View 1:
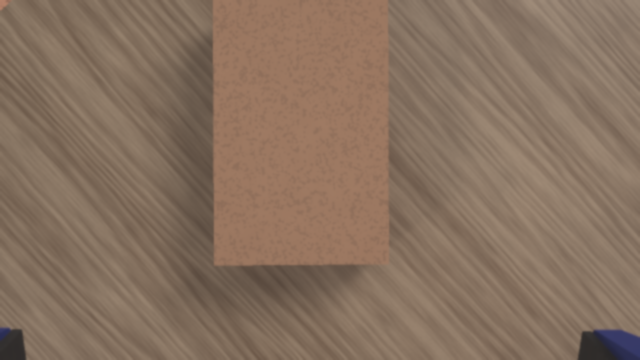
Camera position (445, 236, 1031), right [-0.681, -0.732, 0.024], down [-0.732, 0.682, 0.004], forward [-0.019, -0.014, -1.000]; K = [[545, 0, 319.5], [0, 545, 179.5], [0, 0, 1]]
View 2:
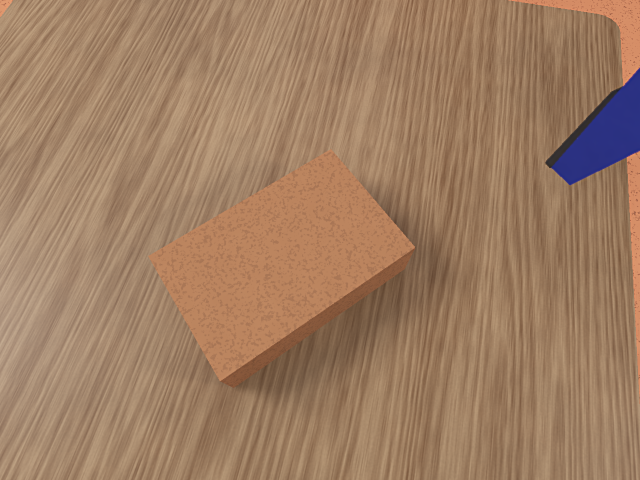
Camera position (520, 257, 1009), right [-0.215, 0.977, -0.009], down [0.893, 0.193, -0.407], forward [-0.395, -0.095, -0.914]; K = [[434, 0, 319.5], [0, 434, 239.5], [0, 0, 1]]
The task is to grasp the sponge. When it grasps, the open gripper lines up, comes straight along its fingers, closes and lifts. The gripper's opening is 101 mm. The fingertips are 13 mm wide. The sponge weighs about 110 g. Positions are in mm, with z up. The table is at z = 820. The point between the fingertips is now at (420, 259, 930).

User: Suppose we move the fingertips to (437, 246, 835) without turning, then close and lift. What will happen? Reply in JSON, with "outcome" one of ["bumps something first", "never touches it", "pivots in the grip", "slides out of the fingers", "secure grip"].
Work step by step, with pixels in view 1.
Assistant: Open fingertips: (159, 211) and (441, 213)
Their height above the table: 15 mm
Way in: clear.
The fingers overlap it by 12 mm from their tips.
Width at the pads: 59 mm
Once gripped, the pads press on it head-on.
Weight: about 110 g
Center of mass: (301, 133)
The pads can hold that.
Answer: {"outcome": "secure grip"}

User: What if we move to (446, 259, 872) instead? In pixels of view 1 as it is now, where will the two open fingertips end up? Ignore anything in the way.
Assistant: (67, 226) and (417, 229)

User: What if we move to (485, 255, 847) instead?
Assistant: (28, 126) and (331, 130)

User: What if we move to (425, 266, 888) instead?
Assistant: (76, 310) and (463, 312)

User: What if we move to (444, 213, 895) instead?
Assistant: (173, 114) and (577, 119)

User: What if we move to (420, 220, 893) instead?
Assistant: (219, 202) and (615, 206)
